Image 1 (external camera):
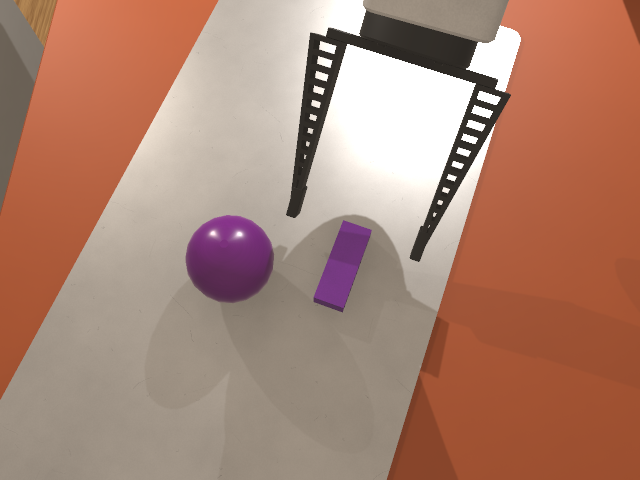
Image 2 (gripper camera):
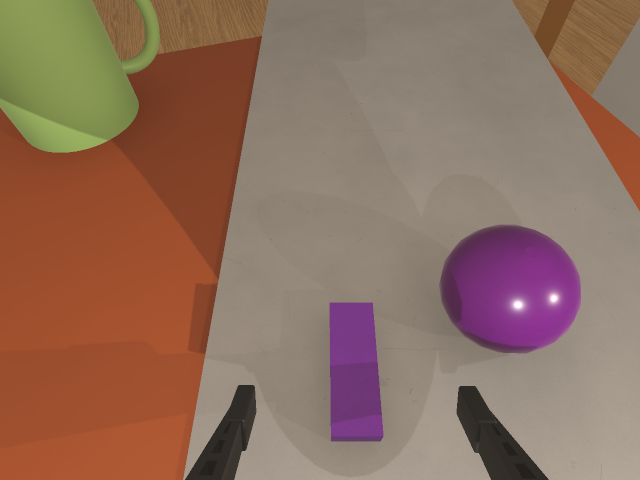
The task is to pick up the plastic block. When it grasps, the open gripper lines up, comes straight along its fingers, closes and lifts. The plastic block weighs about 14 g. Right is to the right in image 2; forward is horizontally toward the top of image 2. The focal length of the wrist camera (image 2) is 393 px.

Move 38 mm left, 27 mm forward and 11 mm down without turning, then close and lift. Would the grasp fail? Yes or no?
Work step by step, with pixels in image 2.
Open fingertips: [183, 343] and [355, 344]
Their height above the table: 9 mm
Way in: a finger hits the plastic block at [358, 370].
Answer: Yes
